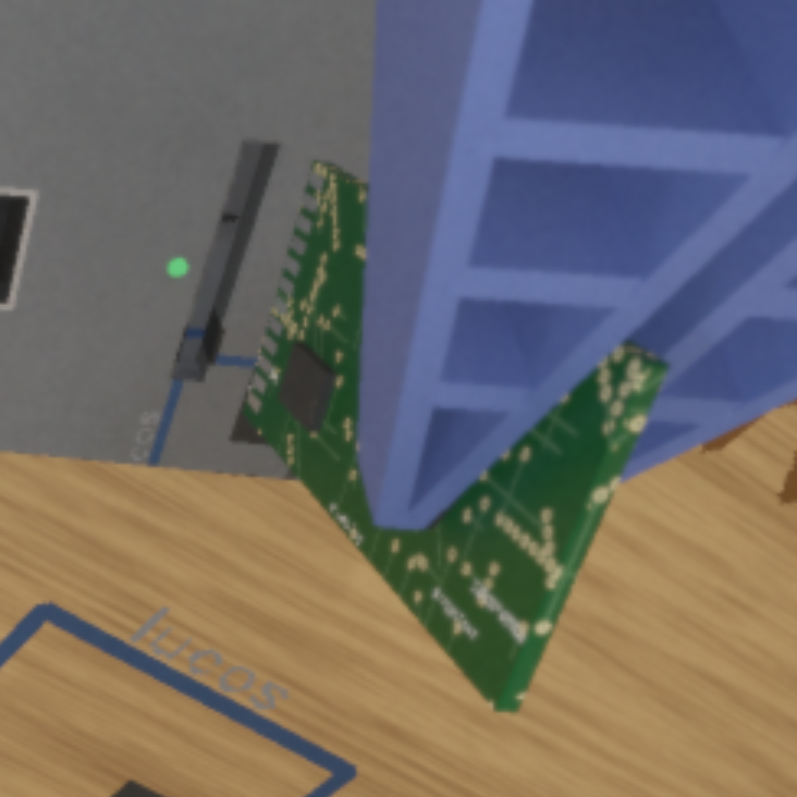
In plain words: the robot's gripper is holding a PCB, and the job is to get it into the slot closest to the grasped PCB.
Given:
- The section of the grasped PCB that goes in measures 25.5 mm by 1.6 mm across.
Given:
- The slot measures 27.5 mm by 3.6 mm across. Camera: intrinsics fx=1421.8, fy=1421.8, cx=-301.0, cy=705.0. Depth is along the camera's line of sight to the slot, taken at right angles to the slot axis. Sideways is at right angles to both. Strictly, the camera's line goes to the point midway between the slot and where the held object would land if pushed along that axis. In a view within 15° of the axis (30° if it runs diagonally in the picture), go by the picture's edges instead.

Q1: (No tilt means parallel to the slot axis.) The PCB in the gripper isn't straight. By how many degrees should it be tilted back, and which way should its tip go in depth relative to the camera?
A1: 6°, tip toward the camera
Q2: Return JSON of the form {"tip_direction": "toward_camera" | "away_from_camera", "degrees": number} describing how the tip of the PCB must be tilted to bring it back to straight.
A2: {"tip_direction": "toward_camera", "degrees": 6}
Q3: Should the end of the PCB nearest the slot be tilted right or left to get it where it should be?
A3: right
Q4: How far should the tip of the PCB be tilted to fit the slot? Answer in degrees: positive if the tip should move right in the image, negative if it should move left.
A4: +10°
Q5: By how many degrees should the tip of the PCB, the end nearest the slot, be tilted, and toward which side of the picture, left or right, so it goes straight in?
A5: 10° to the right
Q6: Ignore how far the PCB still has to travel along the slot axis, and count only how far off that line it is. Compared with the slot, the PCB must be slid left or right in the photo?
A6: Left
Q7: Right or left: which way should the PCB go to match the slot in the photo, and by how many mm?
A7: Left, 4 mm
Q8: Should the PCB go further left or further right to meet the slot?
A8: left
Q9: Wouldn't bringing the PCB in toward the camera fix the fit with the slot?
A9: No
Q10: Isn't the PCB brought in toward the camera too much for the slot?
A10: Yes
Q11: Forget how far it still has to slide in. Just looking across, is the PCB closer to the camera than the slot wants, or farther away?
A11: closer
